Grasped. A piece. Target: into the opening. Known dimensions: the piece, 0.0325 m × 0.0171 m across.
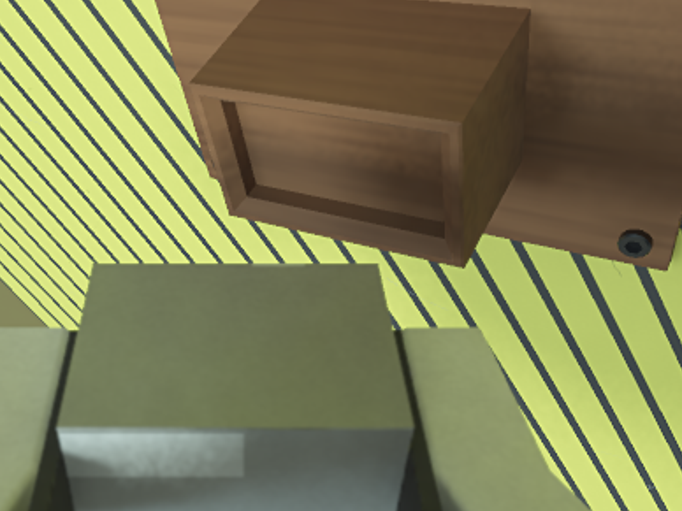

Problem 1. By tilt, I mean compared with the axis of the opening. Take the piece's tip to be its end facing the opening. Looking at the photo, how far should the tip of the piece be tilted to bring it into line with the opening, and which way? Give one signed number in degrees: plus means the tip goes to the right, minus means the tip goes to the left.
20.2°

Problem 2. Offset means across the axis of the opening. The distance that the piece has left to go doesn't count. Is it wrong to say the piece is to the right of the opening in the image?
No

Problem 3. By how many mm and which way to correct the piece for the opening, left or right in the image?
1 mm left

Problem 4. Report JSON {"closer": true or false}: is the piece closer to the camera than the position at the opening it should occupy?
{"closer": true}

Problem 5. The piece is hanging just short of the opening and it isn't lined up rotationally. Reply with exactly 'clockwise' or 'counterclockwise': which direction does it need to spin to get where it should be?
counterclockwise

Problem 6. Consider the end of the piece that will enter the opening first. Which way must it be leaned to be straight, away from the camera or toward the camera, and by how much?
Toward the camera, 27.5°

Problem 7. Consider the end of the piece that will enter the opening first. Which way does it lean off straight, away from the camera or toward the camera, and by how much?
Away from the camera, 27.5°
